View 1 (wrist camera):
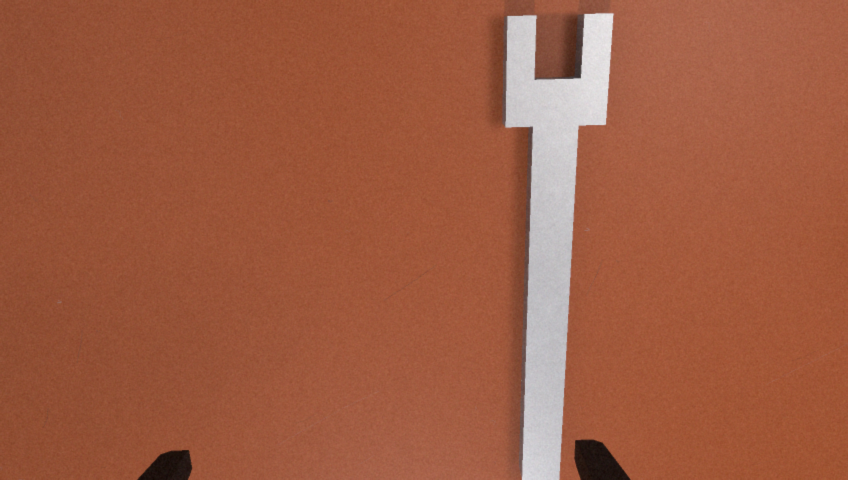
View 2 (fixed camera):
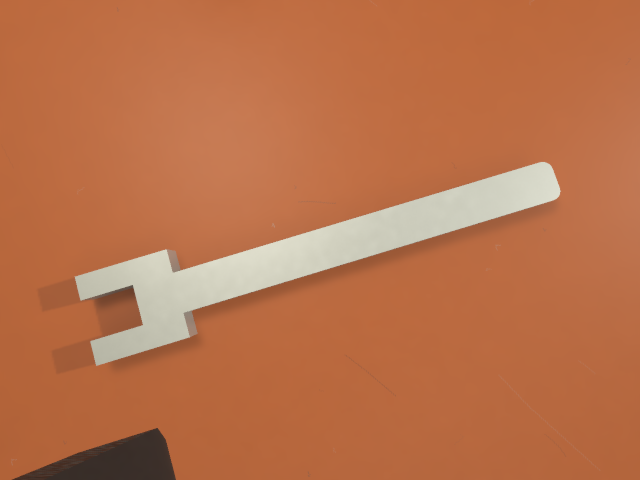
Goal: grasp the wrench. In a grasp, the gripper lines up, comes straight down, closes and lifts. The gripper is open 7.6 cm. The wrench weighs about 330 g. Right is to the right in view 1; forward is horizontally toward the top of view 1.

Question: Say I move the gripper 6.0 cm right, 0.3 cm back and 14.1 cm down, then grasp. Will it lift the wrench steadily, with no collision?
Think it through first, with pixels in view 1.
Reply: Open fingertips: (456, 242) and (639, 237)
Their height above the table: 0.5 cm
Way in: clear.
The fingers overlap it by 0.5 cm from their tips.
Width at the pads: 1.7 cm
Once gripped, the pads press on it head-on.
Weight: about 330 g
Center of mass: (547, 255), 0.7 cm horizontally from the middle of where it's gripped
The pads can hold that.
Answer: Yes.
